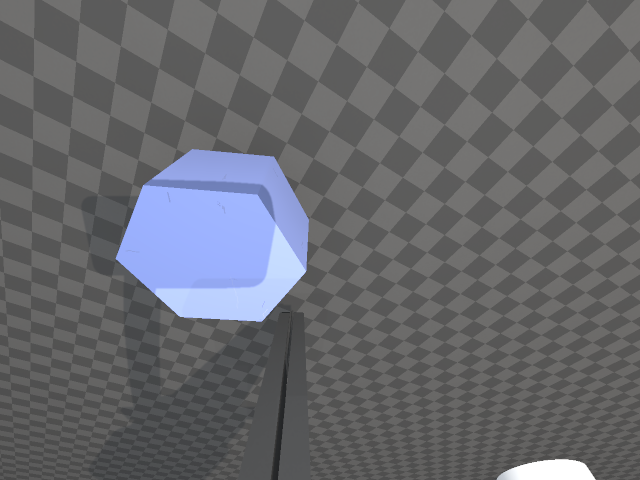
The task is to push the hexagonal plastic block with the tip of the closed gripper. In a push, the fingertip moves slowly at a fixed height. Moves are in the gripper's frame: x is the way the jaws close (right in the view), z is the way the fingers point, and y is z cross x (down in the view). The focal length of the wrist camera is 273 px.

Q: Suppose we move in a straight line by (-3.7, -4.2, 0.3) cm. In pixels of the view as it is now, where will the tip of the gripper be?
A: (194, 247)

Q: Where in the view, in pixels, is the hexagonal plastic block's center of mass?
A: (227, 236)

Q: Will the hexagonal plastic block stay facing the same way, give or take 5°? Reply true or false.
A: false
